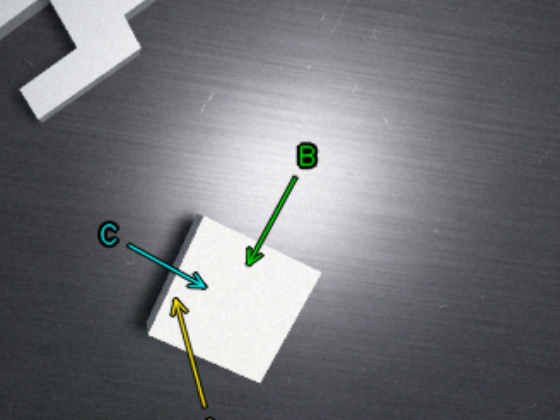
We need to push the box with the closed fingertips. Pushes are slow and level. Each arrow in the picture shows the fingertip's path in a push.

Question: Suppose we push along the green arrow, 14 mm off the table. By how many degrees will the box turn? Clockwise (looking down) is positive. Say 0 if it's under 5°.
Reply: 0
